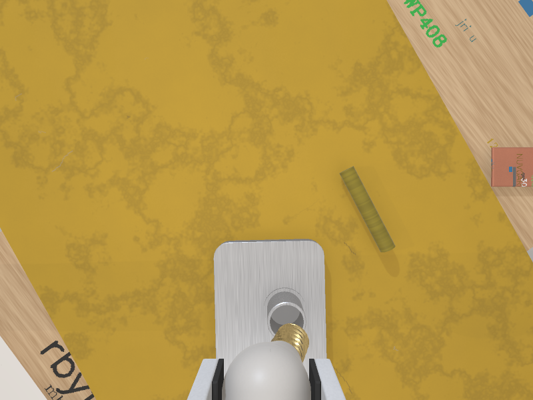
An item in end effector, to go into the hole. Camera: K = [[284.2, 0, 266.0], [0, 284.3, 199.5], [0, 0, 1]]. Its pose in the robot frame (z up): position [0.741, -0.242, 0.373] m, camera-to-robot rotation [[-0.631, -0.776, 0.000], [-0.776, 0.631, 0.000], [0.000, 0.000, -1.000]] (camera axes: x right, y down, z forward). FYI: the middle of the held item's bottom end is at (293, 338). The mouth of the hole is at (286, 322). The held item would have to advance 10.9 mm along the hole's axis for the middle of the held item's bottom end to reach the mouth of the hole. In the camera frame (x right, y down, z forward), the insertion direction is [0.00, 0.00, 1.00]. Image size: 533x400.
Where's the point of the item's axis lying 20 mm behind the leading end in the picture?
(280, 363)
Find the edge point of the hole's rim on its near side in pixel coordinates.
(283, 305)
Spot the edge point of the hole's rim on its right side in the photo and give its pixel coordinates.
(303, 319)
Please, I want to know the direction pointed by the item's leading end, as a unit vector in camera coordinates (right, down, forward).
[0.35, -0.08, 0.93]
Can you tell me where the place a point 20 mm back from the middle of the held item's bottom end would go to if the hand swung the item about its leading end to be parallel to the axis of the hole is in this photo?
(297, 361)
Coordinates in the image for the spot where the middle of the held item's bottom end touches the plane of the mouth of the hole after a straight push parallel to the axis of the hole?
(291, 328)
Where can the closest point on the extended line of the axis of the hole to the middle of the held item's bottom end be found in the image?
(288, 331)
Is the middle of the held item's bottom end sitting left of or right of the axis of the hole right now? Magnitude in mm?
2 mm right
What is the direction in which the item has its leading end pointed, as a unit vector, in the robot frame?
[-0.17, -0.32, -0.93]
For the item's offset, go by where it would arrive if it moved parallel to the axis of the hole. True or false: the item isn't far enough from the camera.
False
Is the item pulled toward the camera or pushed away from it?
pushed
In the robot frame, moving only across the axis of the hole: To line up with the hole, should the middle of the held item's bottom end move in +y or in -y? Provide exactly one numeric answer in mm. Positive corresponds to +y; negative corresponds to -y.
-1
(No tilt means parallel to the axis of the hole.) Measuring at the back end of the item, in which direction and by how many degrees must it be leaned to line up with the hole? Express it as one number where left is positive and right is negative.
-21°
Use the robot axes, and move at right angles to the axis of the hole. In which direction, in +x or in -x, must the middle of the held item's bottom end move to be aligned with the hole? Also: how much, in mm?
4 mm +x
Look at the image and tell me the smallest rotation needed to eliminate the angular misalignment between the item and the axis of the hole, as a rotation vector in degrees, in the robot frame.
[19, -10, 0]
